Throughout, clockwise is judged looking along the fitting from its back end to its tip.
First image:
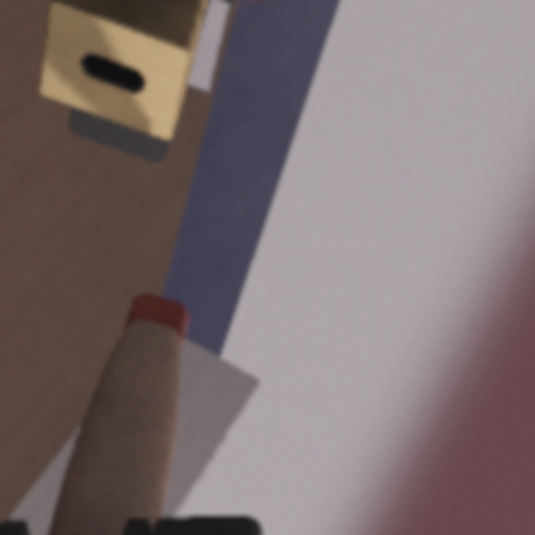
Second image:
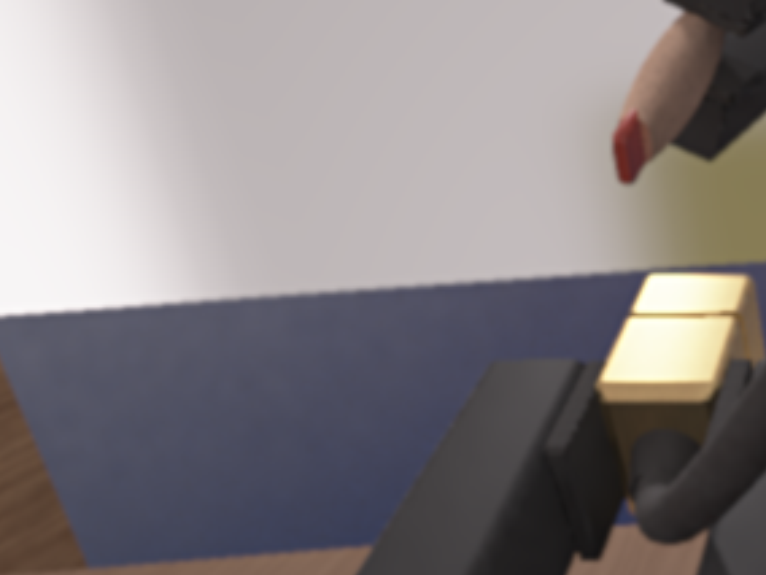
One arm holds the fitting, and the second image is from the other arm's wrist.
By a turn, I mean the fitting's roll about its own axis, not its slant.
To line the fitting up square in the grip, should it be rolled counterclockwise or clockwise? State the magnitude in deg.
18.6 degrees counterclockwise
